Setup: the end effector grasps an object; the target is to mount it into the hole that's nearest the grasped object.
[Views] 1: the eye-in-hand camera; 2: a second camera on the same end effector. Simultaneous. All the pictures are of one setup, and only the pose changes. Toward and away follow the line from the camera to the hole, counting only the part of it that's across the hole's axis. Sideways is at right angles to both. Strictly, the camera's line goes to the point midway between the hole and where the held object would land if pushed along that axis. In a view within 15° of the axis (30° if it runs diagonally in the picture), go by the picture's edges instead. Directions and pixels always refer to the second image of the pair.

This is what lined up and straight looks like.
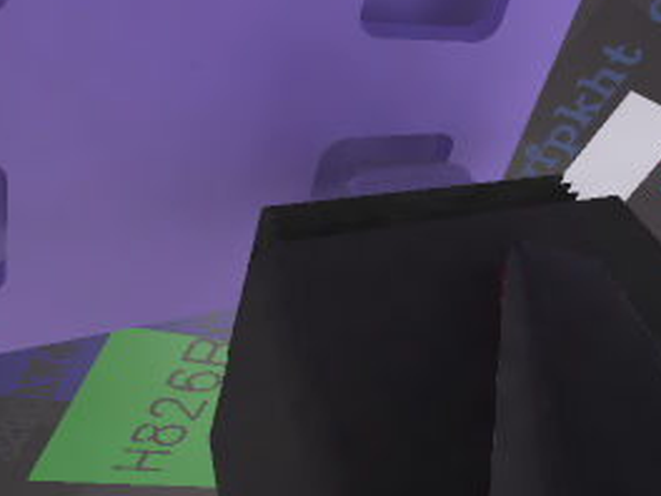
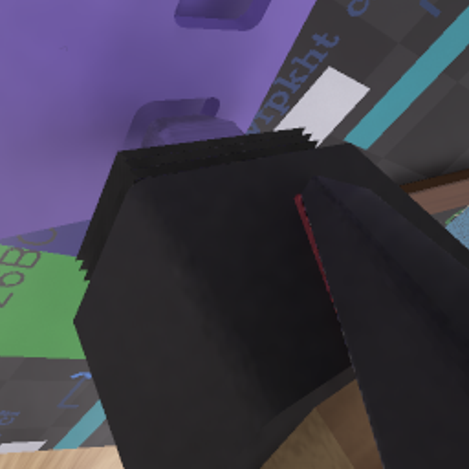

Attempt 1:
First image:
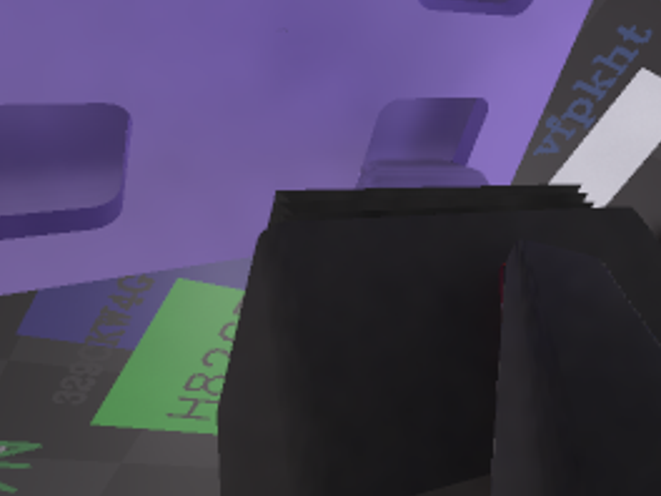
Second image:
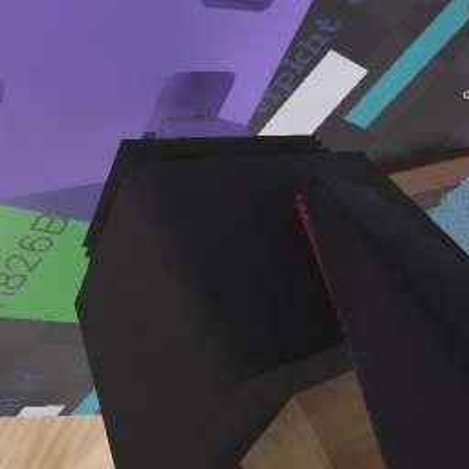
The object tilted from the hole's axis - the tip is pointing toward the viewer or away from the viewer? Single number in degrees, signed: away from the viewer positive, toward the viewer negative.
5
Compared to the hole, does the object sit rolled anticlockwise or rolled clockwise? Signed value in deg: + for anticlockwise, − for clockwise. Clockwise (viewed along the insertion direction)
0
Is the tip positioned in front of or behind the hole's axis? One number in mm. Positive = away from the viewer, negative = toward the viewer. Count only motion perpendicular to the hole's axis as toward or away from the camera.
-6.8
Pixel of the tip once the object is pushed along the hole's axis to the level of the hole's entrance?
(158, 112)

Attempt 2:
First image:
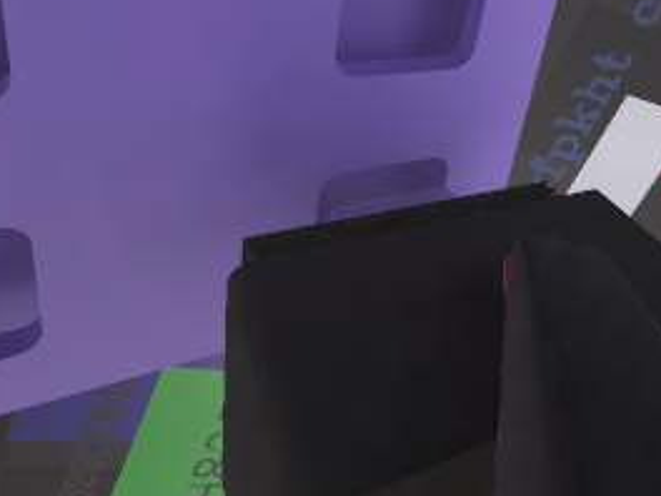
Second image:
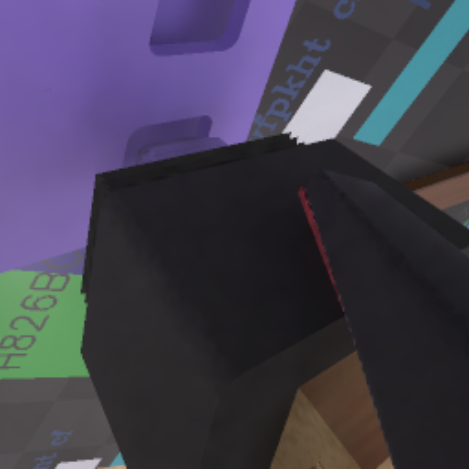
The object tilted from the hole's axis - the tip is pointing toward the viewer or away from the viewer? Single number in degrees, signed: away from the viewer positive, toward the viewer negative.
6
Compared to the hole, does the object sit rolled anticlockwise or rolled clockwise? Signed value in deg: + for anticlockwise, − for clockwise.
0
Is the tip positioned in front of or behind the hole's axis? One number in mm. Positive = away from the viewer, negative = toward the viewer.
-1.2
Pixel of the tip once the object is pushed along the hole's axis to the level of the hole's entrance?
(157, 161)

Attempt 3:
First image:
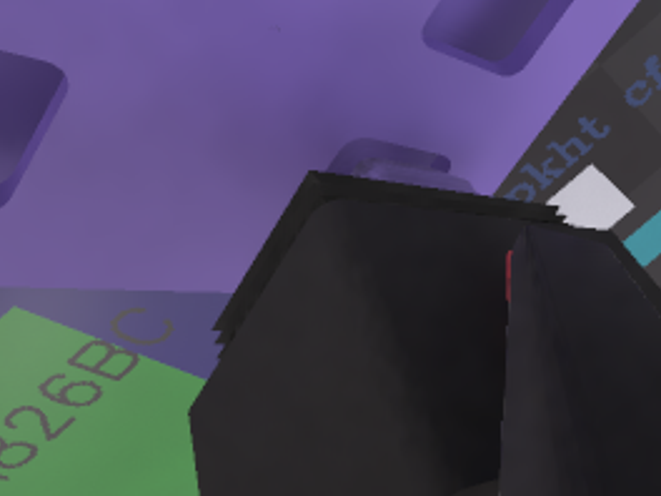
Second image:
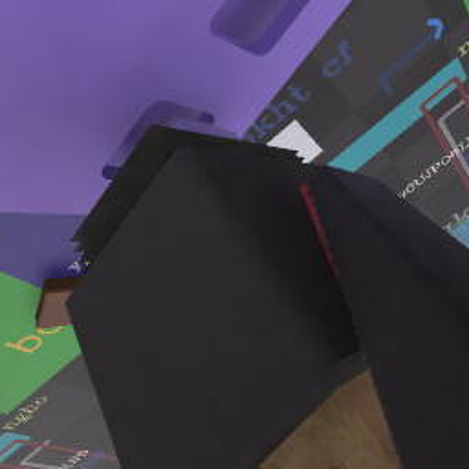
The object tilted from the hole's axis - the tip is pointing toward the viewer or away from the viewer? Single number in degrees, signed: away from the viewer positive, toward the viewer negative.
0
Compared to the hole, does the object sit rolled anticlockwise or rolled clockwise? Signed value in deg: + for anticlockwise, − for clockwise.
2
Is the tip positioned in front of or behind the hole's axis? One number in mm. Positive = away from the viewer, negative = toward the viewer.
-2.3
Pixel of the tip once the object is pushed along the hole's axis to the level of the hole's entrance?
(163, 137)
